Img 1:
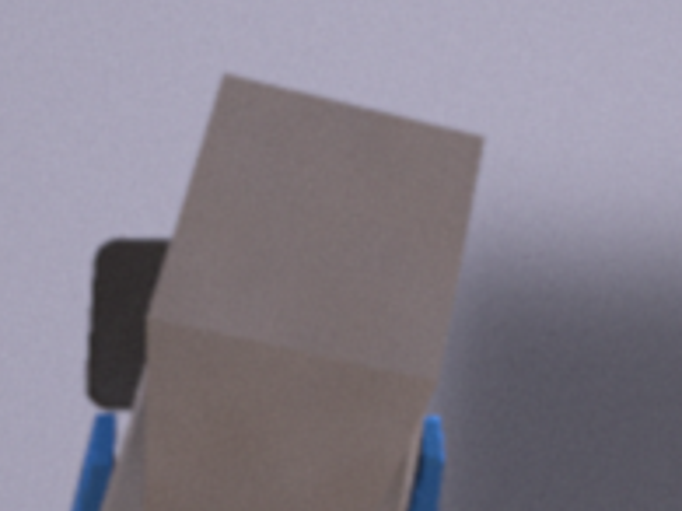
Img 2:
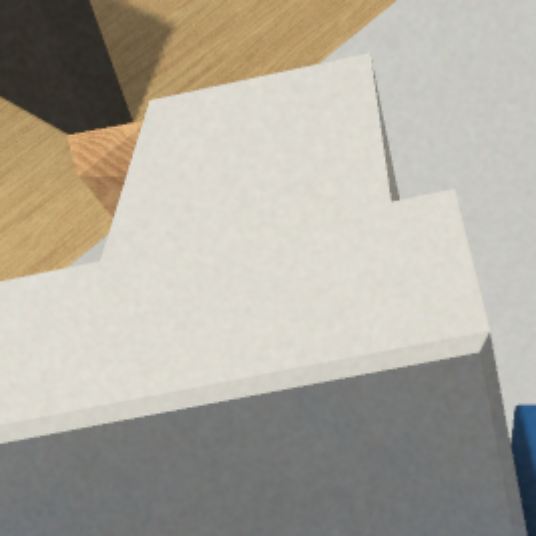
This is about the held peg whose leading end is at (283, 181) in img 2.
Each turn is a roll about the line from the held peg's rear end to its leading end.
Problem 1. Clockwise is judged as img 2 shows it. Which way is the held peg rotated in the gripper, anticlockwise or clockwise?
Anticlockwise

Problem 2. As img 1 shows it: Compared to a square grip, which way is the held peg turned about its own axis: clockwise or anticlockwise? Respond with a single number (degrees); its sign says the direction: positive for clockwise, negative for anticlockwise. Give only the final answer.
12

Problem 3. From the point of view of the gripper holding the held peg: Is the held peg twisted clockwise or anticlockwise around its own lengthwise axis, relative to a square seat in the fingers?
Anticlockwise

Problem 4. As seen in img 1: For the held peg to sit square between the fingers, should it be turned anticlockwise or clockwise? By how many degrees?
Anticlockwise, 12°
